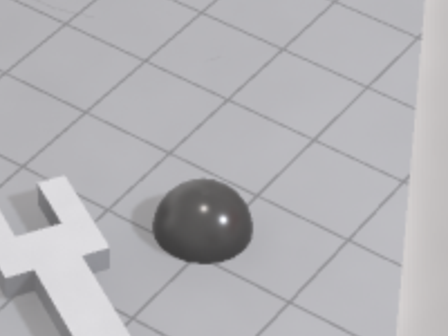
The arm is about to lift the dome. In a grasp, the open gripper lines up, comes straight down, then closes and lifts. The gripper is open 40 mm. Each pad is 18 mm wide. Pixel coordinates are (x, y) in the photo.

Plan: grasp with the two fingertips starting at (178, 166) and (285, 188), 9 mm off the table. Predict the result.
It slips out as the fingers close.
